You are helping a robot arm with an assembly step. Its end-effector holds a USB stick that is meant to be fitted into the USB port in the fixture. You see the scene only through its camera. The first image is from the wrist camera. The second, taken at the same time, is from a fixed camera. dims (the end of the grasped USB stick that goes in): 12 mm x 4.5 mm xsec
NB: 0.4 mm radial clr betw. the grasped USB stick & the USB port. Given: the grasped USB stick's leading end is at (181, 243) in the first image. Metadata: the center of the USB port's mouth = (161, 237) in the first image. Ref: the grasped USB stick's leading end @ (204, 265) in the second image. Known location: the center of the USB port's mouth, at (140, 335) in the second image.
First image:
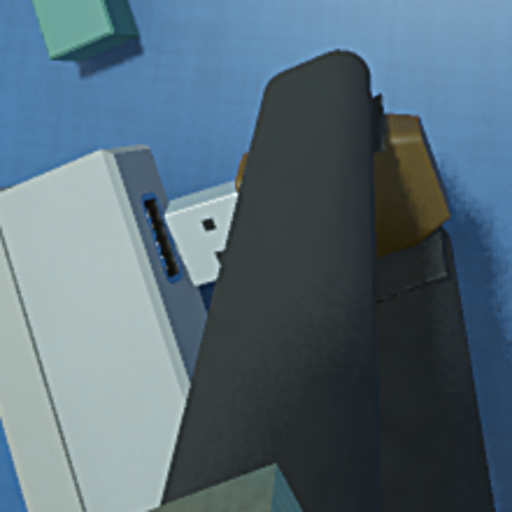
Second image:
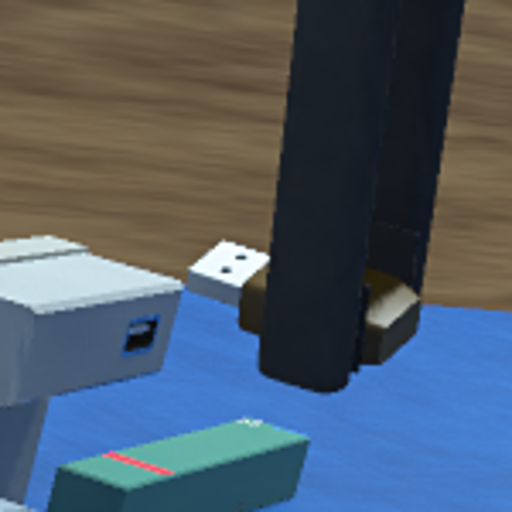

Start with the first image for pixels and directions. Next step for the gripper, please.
Swing the USB stick's back end 5° toward the top of the picture, pivoting on its leading end. Turn it 24° clockwise, as seen from its back end. Shift the USB stick 2.0 mm toward the top of the picture and 15.6 mm to the far side. Then guide it straight in.
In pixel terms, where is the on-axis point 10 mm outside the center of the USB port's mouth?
(216, 214)
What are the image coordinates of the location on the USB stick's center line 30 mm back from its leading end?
(376, 183)
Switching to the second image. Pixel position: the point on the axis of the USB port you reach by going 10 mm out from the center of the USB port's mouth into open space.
(191, 350)
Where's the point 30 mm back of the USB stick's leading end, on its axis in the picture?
(355, 316)
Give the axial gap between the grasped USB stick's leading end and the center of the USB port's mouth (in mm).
9.1 mm
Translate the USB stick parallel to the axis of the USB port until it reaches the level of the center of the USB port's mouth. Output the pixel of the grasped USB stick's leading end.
(158, 252)
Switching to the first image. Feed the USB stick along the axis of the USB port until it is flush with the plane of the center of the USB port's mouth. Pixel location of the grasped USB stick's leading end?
(126, 265)
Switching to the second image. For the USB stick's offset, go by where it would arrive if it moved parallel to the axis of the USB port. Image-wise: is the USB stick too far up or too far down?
Too far up
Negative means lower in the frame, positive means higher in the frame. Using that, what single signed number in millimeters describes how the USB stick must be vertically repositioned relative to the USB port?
-15.0 mm
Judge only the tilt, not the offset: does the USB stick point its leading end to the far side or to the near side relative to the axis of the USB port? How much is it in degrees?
far side, 4°
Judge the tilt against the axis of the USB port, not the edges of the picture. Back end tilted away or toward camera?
toward
